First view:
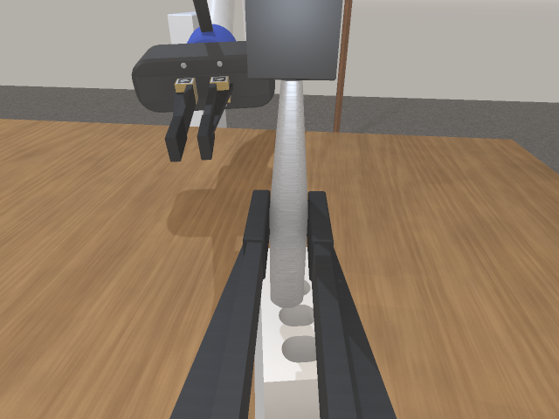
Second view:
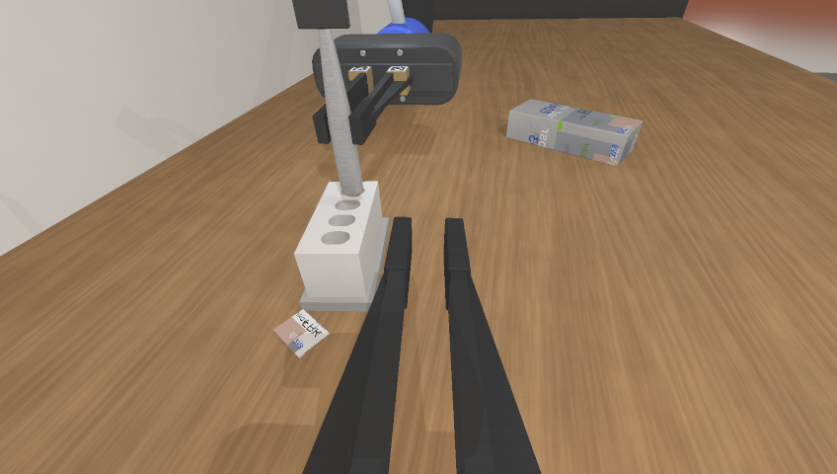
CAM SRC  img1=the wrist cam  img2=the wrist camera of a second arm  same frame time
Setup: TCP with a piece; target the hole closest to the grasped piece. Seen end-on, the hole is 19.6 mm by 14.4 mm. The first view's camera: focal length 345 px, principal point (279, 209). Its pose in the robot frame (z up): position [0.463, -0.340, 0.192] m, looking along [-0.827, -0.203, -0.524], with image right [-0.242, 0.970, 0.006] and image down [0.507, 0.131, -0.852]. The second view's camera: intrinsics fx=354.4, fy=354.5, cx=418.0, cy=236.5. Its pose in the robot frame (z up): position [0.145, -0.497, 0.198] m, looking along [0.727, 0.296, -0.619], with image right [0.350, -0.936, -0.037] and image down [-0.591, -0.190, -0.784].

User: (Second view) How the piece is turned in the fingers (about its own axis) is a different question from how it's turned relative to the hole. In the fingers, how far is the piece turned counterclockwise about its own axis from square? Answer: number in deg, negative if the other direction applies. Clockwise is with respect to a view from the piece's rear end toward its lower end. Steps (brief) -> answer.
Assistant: Across its lower end, its midline runs from (346, 194) to (359, 194)
Square in the fingers, that would run from (346, 194) to (359, 194)
So it's rolled about 0°
=> 0
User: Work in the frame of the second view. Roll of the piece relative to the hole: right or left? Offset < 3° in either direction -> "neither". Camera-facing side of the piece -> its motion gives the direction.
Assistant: Left
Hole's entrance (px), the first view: (297, 315)
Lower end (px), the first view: (286, 303)
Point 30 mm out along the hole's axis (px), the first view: (299, 271)
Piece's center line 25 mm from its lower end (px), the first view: (287, 265)
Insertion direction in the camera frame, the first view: [-0.01, 0.85, 0.52]
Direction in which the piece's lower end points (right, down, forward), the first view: [-0.01, 0.85, 0.52]
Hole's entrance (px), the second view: (347, 204)
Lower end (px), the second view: (353, 194)
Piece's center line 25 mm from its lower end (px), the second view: (347, 164)
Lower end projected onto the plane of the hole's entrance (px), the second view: (355, 204)
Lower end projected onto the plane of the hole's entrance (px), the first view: (286, 315)
